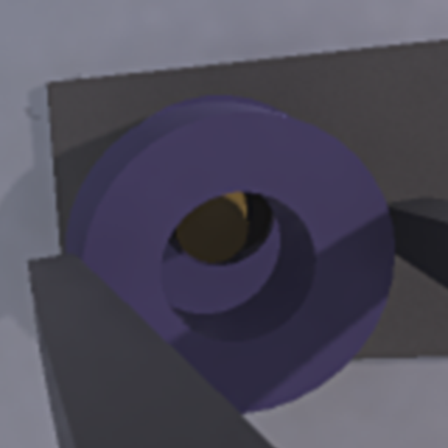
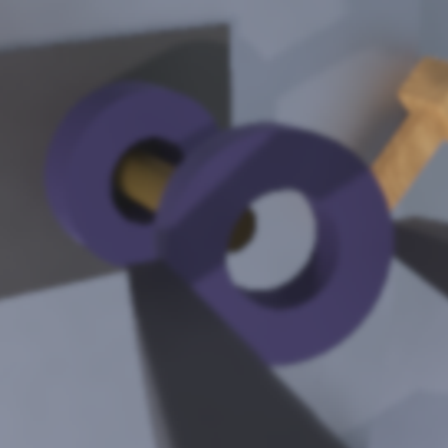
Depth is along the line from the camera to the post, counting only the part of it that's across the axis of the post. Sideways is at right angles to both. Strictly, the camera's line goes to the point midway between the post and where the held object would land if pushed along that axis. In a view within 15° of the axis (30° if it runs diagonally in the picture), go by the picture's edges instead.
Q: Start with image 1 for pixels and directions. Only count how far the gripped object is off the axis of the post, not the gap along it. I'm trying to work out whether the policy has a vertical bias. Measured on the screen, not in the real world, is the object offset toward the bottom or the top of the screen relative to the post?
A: Bottom

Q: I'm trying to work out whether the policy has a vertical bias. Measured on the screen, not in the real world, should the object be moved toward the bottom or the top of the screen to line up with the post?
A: Top

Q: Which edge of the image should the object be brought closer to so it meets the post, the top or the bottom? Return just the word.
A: top

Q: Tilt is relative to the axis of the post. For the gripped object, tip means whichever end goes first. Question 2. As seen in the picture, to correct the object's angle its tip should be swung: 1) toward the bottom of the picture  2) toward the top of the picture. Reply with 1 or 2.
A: 1

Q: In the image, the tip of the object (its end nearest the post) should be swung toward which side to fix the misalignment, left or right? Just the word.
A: right

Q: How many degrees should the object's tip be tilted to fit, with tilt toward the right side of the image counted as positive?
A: 18°

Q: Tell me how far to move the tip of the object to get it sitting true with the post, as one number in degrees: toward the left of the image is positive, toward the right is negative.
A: -18°
